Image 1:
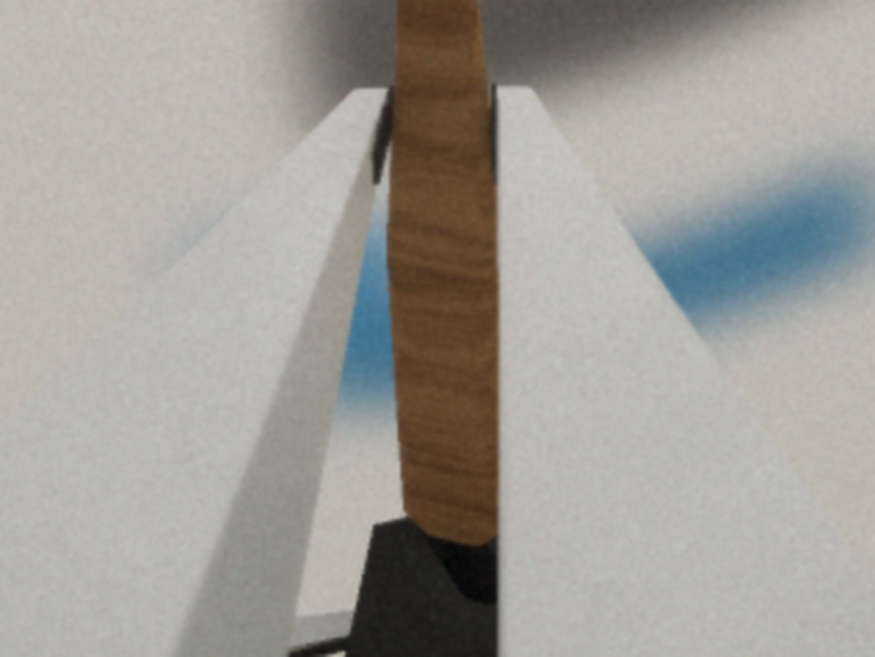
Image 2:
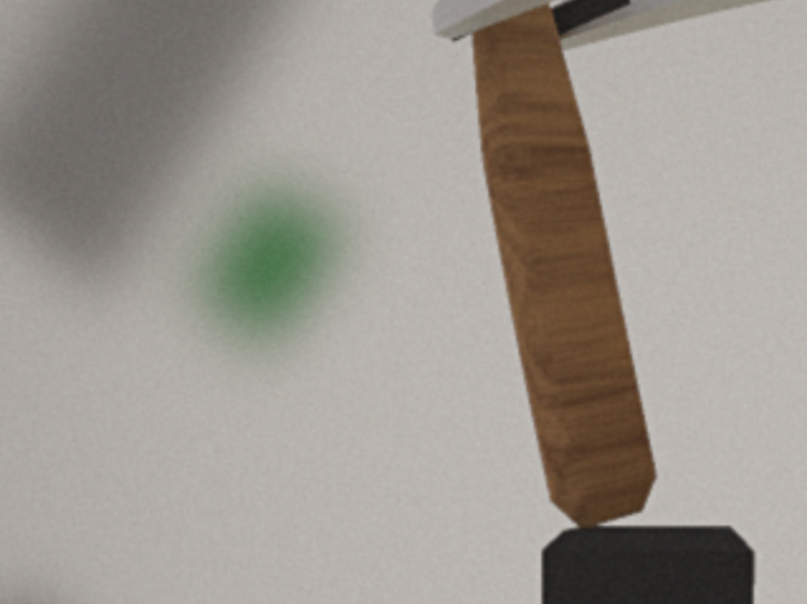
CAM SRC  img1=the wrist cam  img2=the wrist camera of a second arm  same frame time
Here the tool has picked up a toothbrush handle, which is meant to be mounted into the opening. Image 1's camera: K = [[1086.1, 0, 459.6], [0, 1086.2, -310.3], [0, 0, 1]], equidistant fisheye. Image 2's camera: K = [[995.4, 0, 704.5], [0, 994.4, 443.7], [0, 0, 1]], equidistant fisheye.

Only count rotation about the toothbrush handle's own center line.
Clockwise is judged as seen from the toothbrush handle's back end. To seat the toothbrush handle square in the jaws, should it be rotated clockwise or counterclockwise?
counterclockwise
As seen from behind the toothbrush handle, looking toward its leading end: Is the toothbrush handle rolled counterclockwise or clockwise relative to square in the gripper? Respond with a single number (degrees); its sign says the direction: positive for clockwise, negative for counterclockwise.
20
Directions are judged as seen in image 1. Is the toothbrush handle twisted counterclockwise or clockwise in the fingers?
clockwise
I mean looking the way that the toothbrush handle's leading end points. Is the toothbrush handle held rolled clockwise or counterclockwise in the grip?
clockwise
